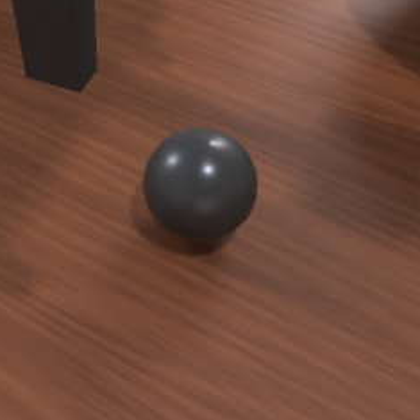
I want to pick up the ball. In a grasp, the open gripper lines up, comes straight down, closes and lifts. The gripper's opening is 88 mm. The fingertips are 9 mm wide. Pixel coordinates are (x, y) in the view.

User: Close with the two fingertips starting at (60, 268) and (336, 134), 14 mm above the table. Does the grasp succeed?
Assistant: Yes
